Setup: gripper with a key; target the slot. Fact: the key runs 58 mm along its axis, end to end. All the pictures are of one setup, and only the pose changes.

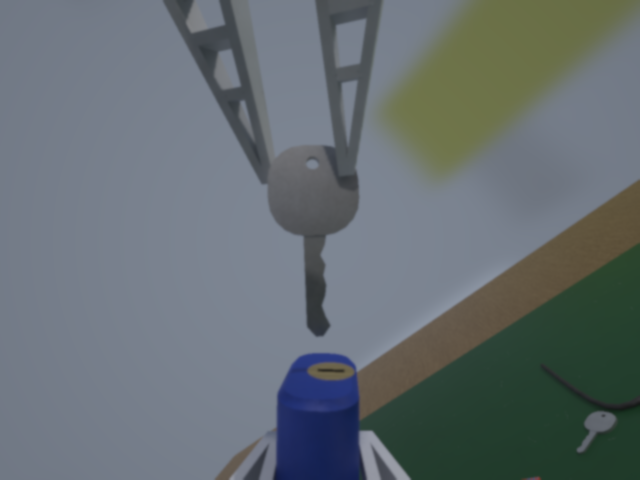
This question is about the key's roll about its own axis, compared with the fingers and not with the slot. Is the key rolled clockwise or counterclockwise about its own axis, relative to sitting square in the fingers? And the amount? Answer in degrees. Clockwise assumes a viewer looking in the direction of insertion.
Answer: Counterclockwise, 18°

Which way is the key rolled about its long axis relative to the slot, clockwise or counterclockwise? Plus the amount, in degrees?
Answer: Counterclockwise, 9°

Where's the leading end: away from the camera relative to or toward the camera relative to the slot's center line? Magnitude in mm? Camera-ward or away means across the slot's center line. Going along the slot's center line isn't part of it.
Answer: Away, 3.5 mm

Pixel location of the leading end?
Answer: [319, 335]

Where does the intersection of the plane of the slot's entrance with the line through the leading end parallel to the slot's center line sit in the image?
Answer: [319, 366]

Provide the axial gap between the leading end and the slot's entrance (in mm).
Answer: 8.8 mm

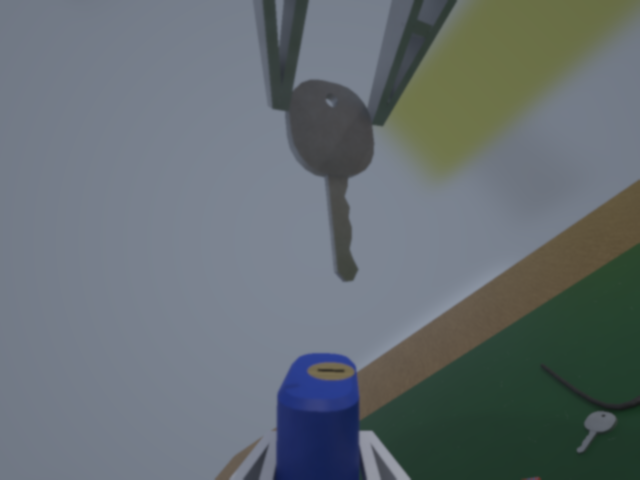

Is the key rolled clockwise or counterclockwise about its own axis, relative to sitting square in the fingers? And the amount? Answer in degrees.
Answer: 0°

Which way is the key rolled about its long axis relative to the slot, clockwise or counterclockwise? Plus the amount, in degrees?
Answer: Counterclockwise, 33°

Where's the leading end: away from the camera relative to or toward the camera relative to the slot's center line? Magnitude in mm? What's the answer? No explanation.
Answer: Toward, 2.4 mm

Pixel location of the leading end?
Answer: [347, 281]

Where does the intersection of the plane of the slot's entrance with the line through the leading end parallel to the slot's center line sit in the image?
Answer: [348, 374]

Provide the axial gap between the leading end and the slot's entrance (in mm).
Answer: 25.4 mm

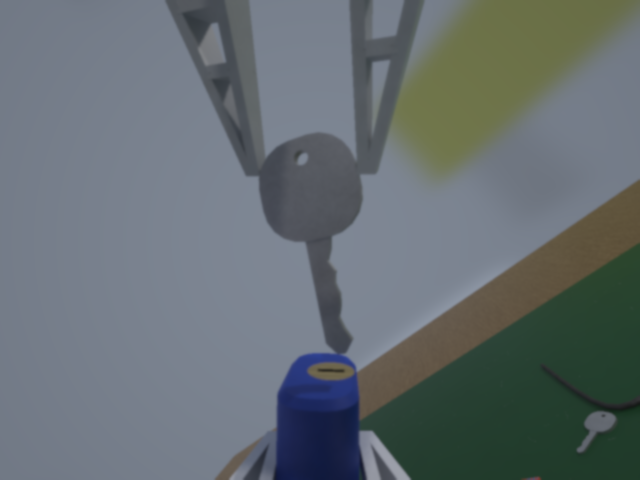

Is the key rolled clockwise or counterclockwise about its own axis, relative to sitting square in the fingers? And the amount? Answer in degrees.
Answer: Counterclockwise, 1°

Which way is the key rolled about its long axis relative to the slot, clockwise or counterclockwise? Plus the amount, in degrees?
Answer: Clockwise, 14°

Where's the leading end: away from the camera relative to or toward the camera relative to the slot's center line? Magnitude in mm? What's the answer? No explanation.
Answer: Toward, 8.1 mm

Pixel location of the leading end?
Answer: [342, 352]

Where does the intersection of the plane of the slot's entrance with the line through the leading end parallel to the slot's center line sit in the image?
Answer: [342, 382]

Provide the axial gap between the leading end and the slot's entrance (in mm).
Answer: 7.6 mm

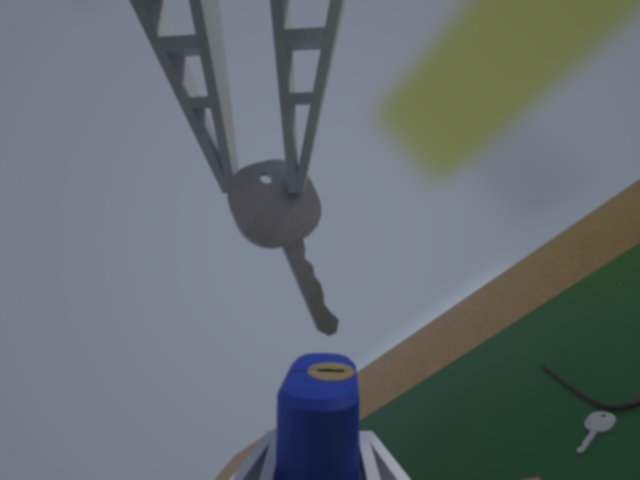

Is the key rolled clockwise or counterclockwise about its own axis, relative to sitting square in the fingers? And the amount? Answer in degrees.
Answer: Counterclockwise, 25°

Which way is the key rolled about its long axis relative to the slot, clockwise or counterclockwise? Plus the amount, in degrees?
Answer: Counterclockwise, 25°

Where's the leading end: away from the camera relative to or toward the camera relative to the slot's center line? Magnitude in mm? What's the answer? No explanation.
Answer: Away, 3.6 mm

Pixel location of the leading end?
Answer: [332, 334]

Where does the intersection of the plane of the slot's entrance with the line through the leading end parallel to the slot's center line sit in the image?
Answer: [332, 366]

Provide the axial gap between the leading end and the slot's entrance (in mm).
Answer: 9.3 mm

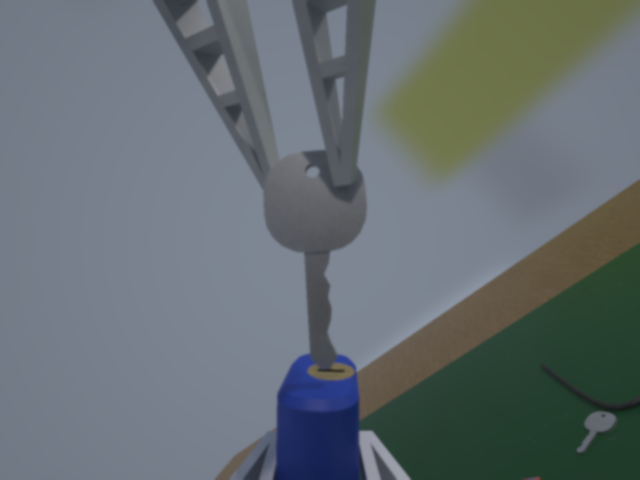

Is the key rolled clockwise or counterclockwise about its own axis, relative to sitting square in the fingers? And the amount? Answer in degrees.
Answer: Counterclockwise, 22°

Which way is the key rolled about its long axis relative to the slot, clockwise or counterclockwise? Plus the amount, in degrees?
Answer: 0°

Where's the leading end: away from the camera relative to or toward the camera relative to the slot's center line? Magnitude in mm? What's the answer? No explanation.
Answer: Toward, 8.1 mm

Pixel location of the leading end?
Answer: [325, 368]

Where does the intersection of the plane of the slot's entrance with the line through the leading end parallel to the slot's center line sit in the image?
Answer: [325, 382]

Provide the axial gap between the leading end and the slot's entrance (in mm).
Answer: 3.6 mm
